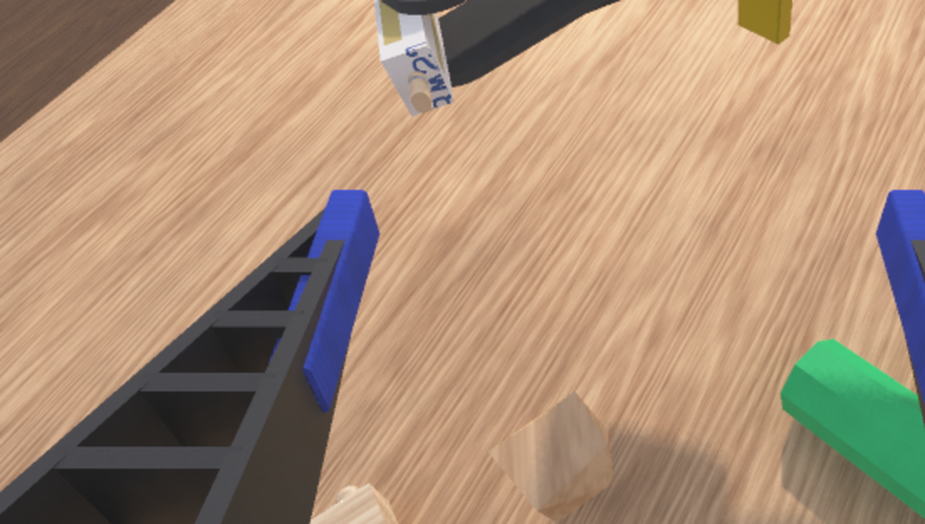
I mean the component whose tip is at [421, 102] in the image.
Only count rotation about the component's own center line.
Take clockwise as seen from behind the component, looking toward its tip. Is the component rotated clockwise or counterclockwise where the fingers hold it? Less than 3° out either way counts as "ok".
clockwise
